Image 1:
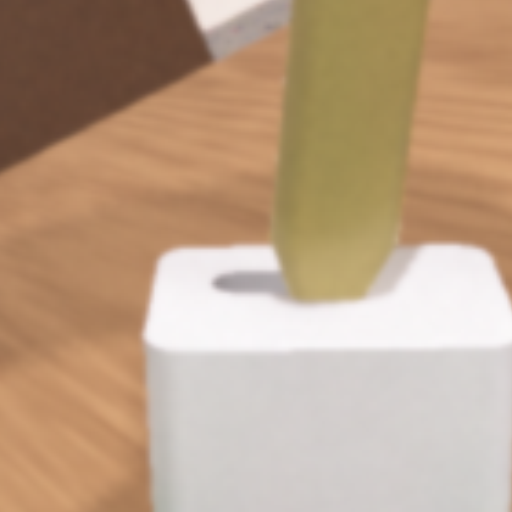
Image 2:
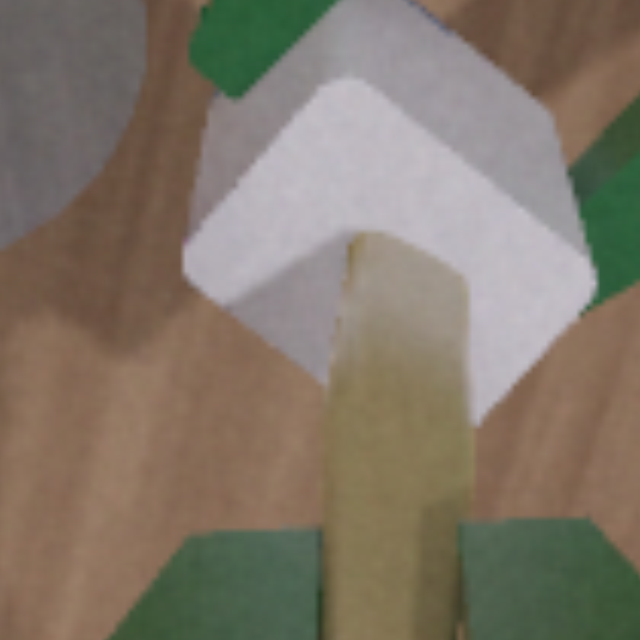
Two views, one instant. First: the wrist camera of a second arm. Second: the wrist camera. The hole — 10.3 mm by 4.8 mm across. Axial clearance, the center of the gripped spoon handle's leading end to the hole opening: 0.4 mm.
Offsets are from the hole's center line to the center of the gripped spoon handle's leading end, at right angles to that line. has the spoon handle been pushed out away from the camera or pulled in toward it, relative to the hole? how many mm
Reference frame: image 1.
pulled in toward the camera, 3.7 mm
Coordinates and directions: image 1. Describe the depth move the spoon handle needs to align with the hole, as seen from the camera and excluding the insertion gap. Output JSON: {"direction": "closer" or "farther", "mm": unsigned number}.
{"direction": "farther", "mm": 3.7}
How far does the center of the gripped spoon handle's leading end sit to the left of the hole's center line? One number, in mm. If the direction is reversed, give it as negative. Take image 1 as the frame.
-3.0
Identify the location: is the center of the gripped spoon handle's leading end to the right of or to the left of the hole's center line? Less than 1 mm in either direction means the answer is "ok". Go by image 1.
Right
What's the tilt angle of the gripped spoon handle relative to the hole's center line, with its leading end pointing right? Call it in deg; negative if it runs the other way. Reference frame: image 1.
-5.8
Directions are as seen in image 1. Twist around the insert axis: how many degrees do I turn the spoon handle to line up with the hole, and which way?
12.6°, clockwise
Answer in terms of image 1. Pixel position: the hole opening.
(284,281)
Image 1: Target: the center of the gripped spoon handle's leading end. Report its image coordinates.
(327,295)
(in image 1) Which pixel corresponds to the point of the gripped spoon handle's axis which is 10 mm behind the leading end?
(343,157)
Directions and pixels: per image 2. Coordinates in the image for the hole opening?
(406,319)
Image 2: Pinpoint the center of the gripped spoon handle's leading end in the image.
(408,258)
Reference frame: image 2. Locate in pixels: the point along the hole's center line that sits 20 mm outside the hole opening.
(413,436)
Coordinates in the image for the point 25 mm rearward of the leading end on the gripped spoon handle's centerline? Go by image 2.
(403,357)
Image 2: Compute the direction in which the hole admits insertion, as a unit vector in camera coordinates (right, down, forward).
[-0.04, -0.30, 0.95]
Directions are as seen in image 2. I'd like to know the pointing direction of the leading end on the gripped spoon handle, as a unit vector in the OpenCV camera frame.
[0.00, -0.19, 0.98]
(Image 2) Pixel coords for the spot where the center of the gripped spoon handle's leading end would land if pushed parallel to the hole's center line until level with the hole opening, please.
(408,256)
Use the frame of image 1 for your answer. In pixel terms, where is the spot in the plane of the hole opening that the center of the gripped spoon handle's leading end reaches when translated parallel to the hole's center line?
(327,300)
